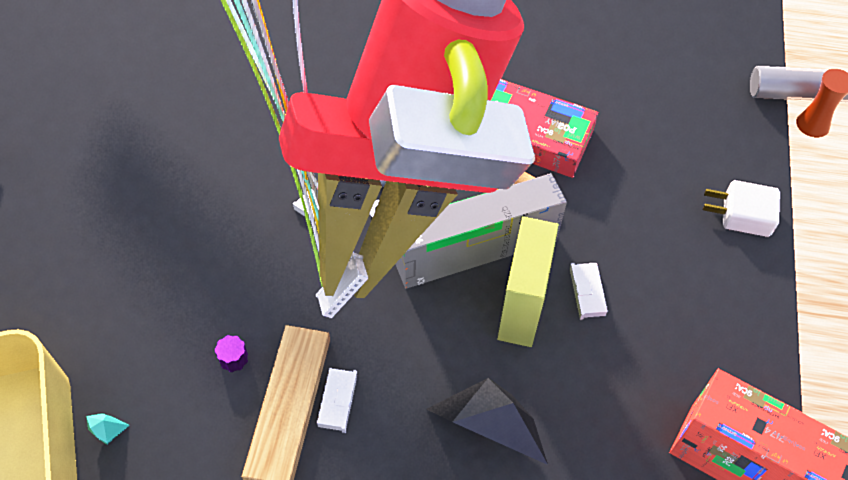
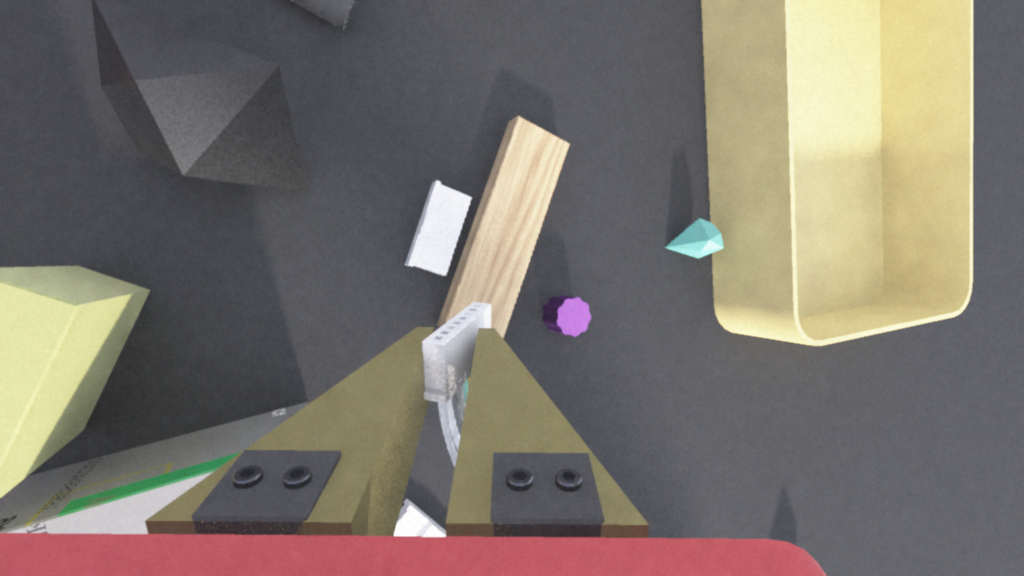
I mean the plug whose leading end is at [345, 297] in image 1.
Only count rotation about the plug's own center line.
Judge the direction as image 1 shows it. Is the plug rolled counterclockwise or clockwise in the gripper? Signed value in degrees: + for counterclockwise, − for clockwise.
-19

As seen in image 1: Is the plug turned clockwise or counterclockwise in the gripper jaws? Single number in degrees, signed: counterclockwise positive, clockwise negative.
-19
